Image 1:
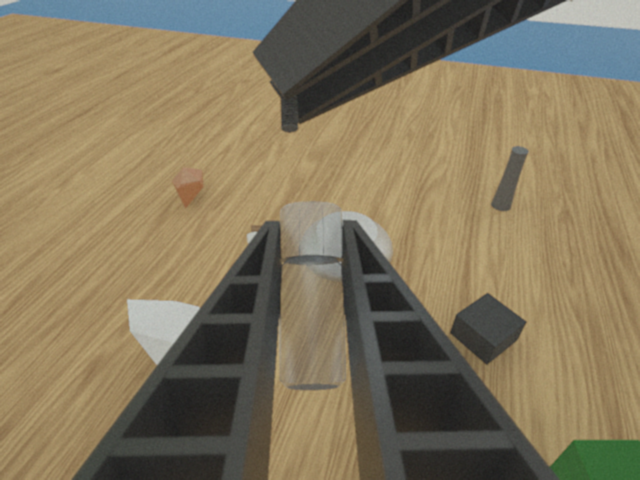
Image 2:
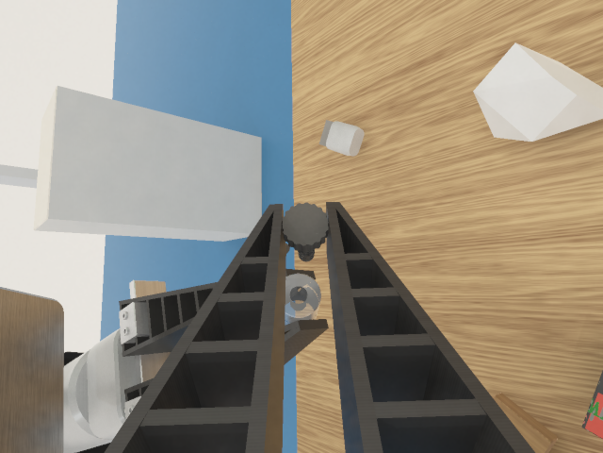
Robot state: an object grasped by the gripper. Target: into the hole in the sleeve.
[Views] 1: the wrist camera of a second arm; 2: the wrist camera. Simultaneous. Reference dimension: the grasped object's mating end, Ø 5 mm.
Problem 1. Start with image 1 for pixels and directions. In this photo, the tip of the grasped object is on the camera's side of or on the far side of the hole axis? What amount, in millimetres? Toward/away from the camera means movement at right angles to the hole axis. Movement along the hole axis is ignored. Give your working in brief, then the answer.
Image 1: tip at (289,129), hole at (311,209)
Image 2: tip at (306,254), hole at (298,294)
Let g be the gap along the axis, d the offset away from image 1's camera, and s the offset to the right in image 1
s ≈ -5.5 mm
In image 1 it looks 22.2 mm out along the axis: 0.96 g - 0.28 d - 0.01 s = 22.2
In image 2 it looks 1.9 mm across the axis (right is positive): 0.96 d + 0.29 s = 1.9
Solving: g = 24.1 mm, d = 3.6 mm
Answer: 3.6 mm to the far side
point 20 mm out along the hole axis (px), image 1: (310,137)
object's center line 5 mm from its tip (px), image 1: (289,112)
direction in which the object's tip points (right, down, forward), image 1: [0.04, 0.98, -0.18]
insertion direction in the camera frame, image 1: [0.01, 0.98, -0.21]
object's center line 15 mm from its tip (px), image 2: (305,234)
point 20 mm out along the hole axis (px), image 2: (299,278)
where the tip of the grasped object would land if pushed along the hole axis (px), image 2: (304,277)
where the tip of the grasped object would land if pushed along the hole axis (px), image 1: (289,213)
